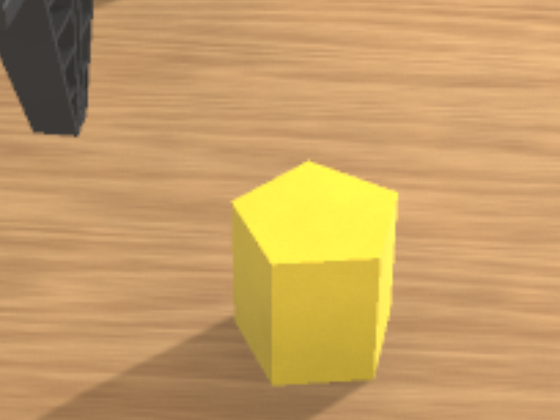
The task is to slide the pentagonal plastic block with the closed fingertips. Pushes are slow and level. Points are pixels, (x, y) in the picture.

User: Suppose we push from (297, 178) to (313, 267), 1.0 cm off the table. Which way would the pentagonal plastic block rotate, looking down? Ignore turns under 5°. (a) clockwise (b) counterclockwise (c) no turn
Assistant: c
